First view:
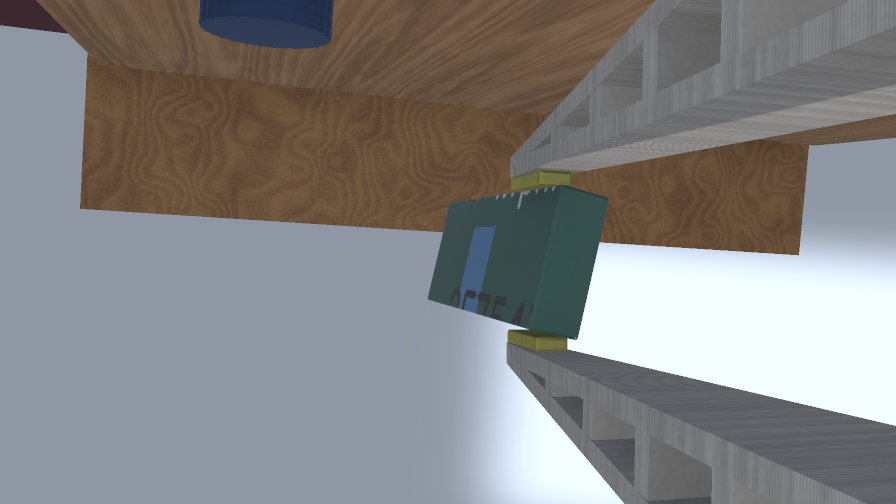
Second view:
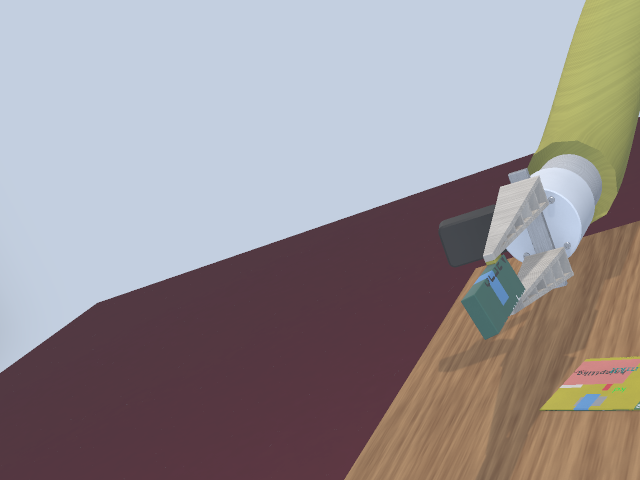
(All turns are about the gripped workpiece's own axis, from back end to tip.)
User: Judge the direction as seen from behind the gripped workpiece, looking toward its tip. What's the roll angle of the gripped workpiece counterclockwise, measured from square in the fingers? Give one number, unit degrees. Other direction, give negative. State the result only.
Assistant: -12
